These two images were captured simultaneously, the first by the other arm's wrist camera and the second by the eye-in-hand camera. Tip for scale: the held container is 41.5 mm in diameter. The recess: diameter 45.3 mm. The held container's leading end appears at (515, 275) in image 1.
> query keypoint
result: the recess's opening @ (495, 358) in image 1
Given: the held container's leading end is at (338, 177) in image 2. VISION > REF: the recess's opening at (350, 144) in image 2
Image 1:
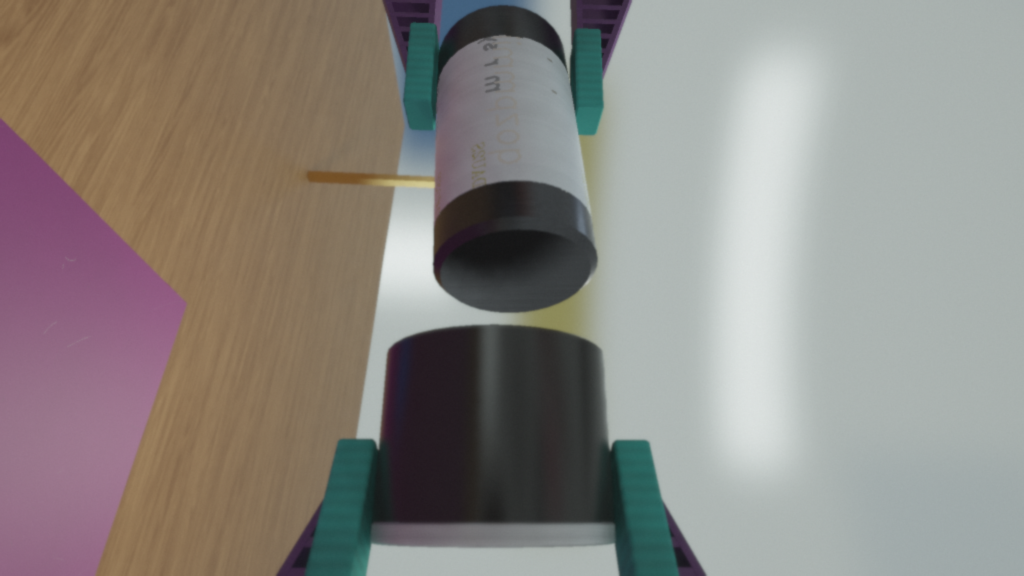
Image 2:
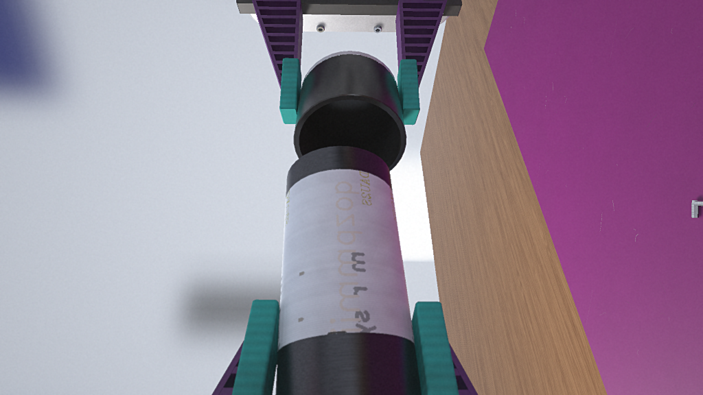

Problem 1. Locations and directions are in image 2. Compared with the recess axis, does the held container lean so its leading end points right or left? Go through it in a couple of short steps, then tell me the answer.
Leading end at (338, 177)
50 mm back along its center line: (344, 296)
If it were straight, that would be at (336, 284)
The difference has a component of 7.2 px right
At about 3.1 px/mm, that's 7.2 / 3.1 = 2.3 mm
Its tail end leans asin(2.3 / 50) = 3° that way, so its leading end points left
=> Left
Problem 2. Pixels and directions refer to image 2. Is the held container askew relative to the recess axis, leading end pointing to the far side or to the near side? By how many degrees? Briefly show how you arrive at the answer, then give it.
Leading end at (338, 177)
50 mm back along its center line: (344, 296)
If it were straight, that would be at (336, 284)
The difference has a component of 14.0 px to the far side
At about 1.65 px/mm, that's 14.0 / 1.65 = 8.5 mm
Its tail end leans asin(8.5 / 50) = 10° that way, so its leading end points to the near side
=> Near side, 10 deg
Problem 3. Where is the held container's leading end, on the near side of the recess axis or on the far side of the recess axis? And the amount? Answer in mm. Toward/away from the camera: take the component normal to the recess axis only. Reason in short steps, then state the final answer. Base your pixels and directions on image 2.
Image 2: leading end at (338, 177), recess at (350, 144)
Image 1: leading end at (515, 275), recess at (495, 358)
Let g be the gap along the axis, d the offset away from image 2's camera, and s the offset to the right in image 2
s ≈ -4.7 mm
In image 2 it looks 13.0 mm out along the axis: 0.61 g + 0.79 d + 0.02 s = 13.0
In image 1 it looks 20.3 mm out along the axis: 0.96 g - 0.26 d = 20.3
Solving: g = 21.2 mm, d = 0.2 mm
=> Far side, 0.2 mm
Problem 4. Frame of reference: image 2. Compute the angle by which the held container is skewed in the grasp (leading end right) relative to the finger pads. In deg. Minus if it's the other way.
-3
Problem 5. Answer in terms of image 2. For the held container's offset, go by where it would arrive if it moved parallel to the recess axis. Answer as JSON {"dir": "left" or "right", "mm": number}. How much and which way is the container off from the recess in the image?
{"dir": "left", "mm": 4.7}
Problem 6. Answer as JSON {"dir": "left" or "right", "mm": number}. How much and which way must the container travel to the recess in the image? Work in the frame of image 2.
{"dir": "right", "mm": 4.7}
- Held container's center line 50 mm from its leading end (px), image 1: (506, 135)
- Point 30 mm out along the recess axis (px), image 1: (497, 243)
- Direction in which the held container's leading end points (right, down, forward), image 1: [0.05, 0.85, -0.53]
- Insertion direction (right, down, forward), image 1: [0.00, 0.92, -0.38]
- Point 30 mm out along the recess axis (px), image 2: (350, 192)
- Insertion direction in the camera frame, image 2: [-0.01, -0.71, 0.70]
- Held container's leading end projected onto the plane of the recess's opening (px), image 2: (339, 145)
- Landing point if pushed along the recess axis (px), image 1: (515, 358)
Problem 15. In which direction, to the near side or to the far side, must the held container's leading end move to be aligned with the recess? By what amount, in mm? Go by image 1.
Near side, 0.4 mm
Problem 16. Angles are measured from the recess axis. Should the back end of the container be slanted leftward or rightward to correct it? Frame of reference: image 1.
It should be slanted rightward.
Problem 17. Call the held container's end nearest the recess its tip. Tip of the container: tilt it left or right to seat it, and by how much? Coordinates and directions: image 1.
Left by 3°
